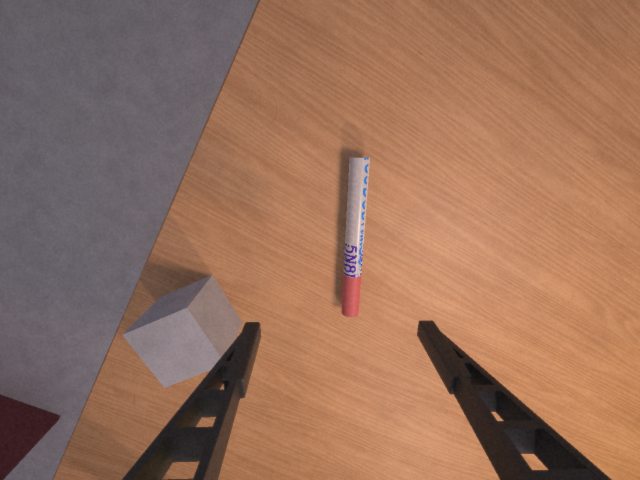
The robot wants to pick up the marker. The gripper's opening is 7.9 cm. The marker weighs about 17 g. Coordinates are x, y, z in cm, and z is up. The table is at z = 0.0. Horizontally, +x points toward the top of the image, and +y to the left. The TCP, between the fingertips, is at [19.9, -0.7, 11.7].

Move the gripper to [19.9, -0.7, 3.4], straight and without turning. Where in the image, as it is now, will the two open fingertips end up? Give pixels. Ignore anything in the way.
[279, 264] and [379, 263]

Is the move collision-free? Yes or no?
Yes
